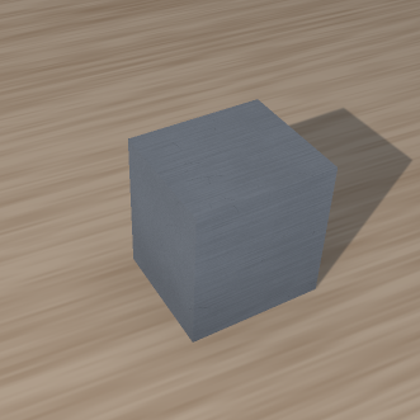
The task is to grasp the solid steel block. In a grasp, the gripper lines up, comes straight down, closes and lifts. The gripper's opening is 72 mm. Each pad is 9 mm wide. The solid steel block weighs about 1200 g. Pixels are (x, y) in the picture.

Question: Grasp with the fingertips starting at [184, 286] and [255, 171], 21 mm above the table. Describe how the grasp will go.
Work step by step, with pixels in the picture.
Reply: Way in: a finger hits the solid steel block at [184, 205].
Answer: A finger hits the solid steel block on the way in.
